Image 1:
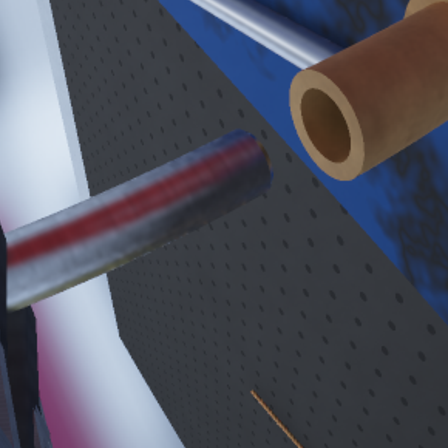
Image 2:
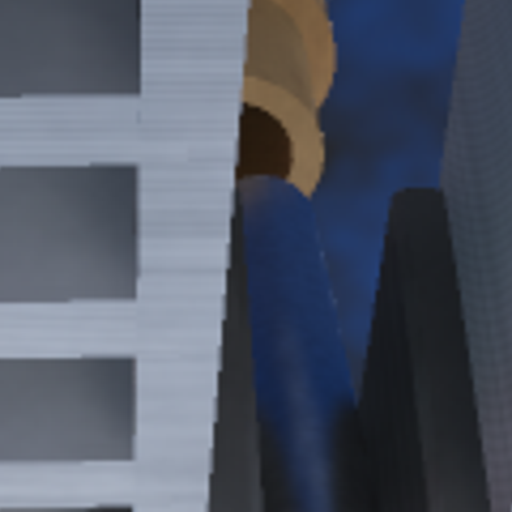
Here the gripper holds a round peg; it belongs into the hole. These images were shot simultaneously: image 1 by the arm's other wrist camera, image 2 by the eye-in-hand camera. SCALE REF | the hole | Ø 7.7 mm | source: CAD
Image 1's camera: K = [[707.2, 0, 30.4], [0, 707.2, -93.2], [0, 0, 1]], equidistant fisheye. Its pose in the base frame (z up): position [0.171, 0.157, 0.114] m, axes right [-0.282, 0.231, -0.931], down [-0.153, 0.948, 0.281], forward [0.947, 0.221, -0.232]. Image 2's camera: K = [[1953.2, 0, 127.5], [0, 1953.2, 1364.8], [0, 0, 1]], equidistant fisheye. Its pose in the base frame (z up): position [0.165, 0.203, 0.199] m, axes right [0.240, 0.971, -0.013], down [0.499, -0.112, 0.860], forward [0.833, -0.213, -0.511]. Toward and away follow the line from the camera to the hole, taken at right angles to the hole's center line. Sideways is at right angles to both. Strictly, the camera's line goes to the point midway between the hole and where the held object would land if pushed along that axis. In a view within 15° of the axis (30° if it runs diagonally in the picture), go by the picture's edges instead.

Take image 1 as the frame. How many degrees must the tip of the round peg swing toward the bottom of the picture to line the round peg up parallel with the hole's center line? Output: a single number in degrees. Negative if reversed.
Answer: +2
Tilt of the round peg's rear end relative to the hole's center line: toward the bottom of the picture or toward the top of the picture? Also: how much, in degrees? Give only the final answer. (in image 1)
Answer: down, 2 degrees
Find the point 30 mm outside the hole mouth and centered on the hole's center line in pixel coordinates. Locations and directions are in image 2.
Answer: (248, 386)
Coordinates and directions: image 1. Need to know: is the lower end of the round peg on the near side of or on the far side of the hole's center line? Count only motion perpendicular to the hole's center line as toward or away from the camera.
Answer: far side
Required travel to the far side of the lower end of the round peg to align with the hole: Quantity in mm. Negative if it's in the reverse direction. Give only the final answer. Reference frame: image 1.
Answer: -2.1
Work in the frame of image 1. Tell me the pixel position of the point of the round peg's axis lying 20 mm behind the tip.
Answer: (56, 253)
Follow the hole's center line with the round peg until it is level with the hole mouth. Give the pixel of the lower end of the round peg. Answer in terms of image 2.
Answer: (255, 175)
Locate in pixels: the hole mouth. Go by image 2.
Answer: (231, 155)
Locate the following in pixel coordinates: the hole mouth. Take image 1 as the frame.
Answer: (324, 126)
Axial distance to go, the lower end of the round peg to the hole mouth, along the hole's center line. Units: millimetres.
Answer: 6.7 mm
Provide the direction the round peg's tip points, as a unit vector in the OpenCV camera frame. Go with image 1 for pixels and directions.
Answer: [0.92, -0.31, 0.24]
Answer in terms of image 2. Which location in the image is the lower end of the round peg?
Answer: (259, 219)
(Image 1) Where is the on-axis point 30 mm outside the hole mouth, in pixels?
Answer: (19, 261)
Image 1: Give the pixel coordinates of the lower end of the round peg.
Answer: (256, 157)
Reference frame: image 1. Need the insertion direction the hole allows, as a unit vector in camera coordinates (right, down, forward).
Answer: [0.93, -0.28, 0.23]
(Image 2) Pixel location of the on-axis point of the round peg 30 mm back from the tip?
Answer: (300, 468)
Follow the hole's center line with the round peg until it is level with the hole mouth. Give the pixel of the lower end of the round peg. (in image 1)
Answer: (314, 128)
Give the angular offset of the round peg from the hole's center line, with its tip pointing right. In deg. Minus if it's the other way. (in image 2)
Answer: -2
